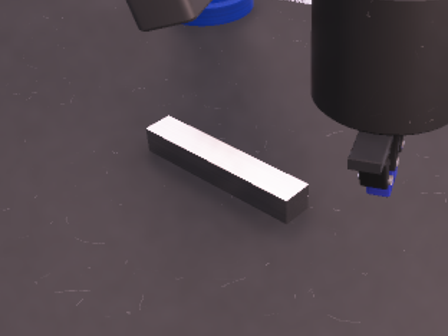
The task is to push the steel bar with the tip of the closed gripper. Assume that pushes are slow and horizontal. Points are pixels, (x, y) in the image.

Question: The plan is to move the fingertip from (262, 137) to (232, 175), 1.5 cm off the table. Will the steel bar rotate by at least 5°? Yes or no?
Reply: Yes

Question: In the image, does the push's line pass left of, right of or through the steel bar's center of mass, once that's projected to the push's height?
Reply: Right of it

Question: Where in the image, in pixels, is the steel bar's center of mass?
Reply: (224, 166)
